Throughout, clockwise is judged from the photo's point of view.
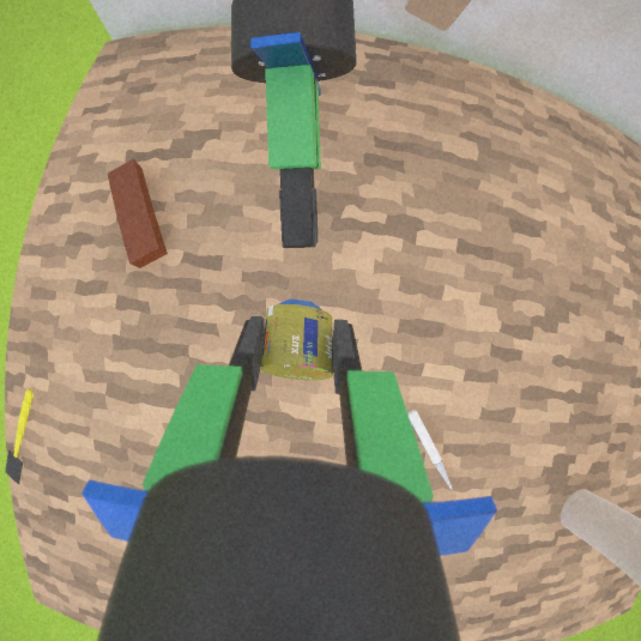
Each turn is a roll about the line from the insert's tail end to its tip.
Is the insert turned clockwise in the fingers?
yes
